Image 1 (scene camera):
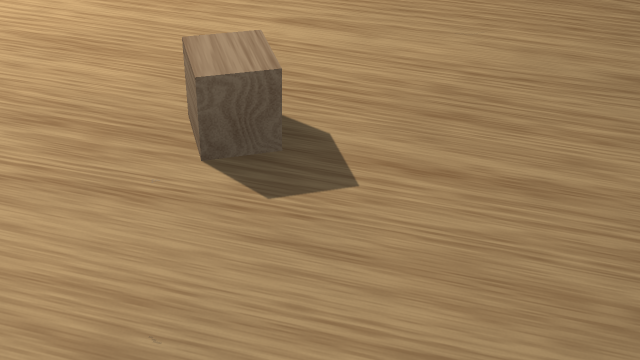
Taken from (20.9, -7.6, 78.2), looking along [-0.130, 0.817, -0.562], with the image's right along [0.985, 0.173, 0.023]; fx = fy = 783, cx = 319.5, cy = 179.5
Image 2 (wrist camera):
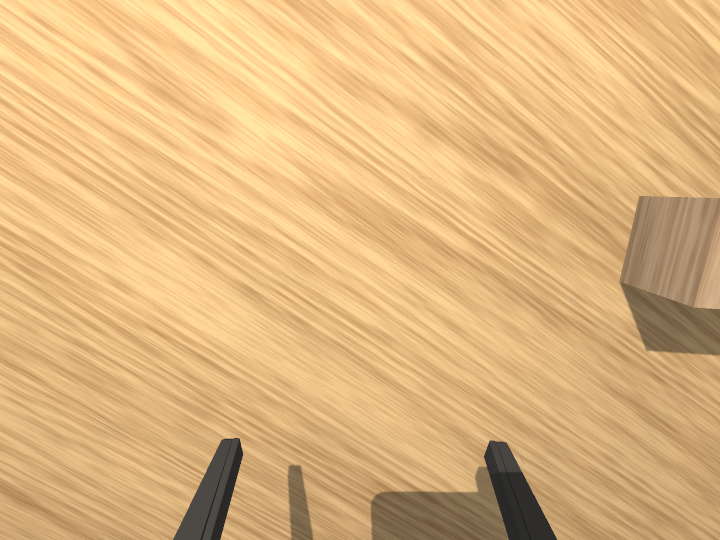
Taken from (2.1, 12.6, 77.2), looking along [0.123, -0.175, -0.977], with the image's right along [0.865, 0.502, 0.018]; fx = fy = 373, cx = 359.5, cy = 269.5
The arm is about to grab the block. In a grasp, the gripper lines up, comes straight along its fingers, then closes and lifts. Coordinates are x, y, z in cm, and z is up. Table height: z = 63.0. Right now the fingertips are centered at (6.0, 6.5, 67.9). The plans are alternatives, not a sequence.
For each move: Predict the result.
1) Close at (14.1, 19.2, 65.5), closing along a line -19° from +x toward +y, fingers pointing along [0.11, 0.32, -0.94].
It slips out as the fingers close.
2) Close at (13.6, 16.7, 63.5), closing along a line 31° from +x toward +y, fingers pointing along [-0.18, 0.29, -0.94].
It's held firmly, and lifts cleanly.
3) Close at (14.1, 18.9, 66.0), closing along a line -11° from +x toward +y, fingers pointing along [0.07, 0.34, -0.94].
It slips out as the fingers close.
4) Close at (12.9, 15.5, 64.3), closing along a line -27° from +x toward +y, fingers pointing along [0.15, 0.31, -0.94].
It slips out as the fingers close.
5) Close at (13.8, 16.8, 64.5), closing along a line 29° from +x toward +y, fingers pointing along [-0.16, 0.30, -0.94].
It's held firmly, and lifts cleanly.
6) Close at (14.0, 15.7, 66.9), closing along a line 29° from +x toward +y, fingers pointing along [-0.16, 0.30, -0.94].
The fingers miss it, and close on air.
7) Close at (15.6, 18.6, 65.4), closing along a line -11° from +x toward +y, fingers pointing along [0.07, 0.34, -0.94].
It slips out as the fingers close.
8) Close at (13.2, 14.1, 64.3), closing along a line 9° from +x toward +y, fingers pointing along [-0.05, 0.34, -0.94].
The fingers miss it, and close on air.
